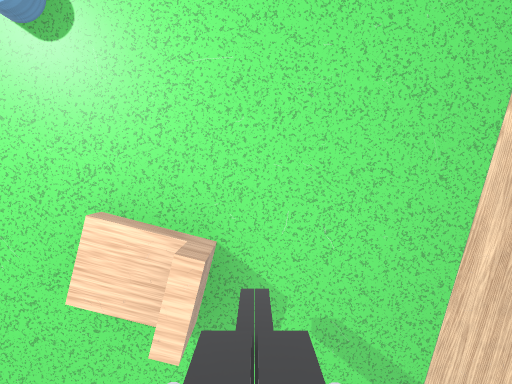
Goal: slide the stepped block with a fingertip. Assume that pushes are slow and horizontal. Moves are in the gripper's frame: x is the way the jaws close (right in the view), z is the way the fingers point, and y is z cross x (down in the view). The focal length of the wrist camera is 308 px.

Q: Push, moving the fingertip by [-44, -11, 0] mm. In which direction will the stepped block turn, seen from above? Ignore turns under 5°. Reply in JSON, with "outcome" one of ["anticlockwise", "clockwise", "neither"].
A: {"outcome": "anticlockwise"}

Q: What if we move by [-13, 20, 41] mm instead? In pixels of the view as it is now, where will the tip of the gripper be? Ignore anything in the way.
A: [234, 302]

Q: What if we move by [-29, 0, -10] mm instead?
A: [193, 305]
